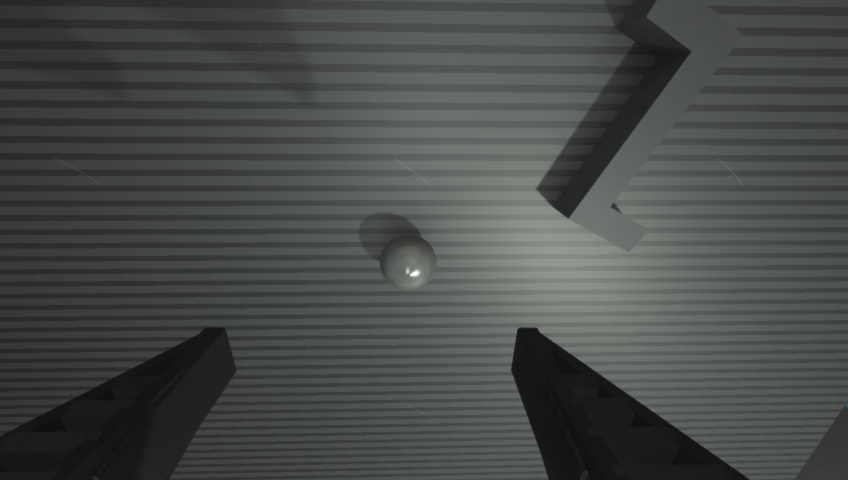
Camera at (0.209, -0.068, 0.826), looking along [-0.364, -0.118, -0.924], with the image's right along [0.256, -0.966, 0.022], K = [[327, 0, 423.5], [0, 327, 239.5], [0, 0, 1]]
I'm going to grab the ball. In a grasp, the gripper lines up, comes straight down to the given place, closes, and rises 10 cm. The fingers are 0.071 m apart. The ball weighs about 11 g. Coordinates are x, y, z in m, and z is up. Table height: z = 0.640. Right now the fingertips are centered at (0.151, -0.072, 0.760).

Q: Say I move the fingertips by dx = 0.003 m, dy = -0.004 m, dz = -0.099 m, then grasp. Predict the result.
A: The fingers miss it, and close on air.

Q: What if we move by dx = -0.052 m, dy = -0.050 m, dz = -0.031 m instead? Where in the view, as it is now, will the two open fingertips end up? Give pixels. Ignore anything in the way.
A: (391, 417) and (561, 416)

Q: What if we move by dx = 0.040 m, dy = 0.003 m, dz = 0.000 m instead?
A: (227, 195) and (569, 199)

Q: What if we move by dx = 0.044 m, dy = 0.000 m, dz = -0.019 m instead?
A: (278, 164) and (552, 168)
